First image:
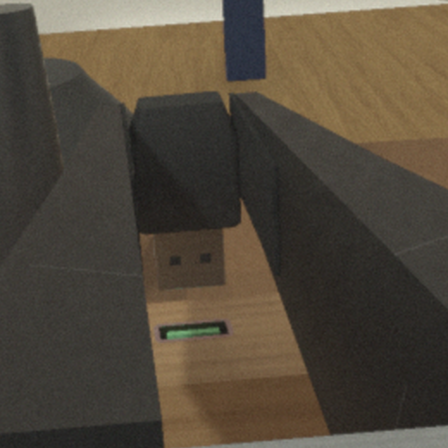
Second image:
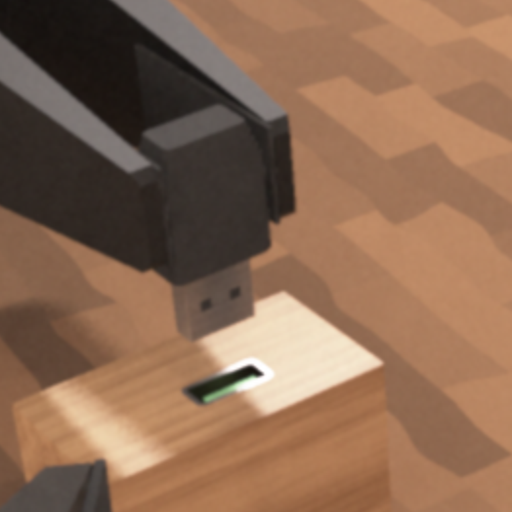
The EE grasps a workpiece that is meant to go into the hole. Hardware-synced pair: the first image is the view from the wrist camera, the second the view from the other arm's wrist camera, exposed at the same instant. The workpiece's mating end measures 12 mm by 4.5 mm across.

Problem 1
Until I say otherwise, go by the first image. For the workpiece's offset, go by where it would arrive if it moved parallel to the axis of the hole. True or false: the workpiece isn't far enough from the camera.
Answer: True
